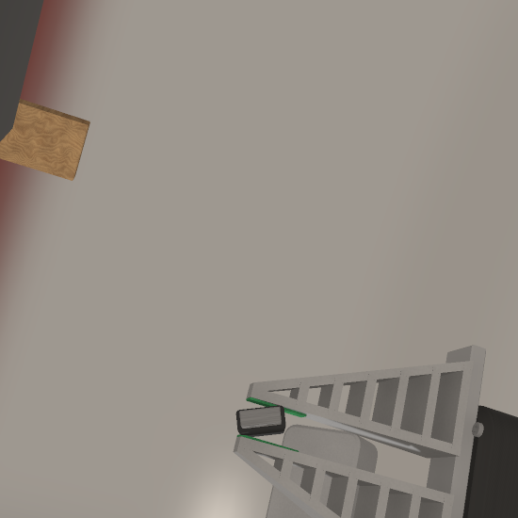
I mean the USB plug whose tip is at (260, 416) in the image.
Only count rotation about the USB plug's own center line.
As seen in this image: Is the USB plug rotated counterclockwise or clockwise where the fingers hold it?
Counterclockwise
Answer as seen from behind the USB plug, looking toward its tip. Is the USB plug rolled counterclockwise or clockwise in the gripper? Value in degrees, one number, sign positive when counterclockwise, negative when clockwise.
-20
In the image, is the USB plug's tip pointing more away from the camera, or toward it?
Toward
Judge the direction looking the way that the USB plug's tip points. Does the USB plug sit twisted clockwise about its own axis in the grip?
Yes
